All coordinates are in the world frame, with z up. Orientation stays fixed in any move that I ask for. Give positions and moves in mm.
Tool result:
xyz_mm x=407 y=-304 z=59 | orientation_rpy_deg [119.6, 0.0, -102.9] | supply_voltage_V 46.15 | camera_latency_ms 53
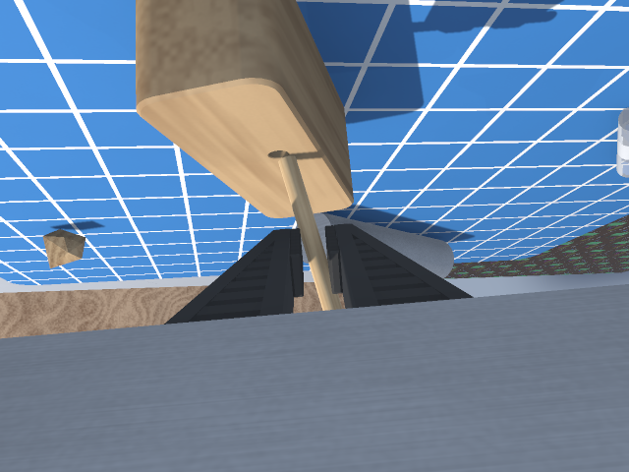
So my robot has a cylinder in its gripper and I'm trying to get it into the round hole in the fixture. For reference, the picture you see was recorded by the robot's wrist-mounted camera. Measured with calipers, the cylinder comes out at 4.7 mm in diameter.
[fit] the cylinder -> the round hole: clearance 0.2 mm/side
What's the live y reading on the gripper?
-304

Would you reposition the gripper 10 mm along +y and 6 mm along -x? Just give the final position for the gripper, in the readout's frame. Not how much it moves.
x=401 y=-294 z=59

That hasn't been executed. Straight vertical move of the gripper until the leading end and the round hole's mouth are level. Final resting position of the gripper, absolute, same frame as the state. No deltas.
x=407 y=-304 z=58
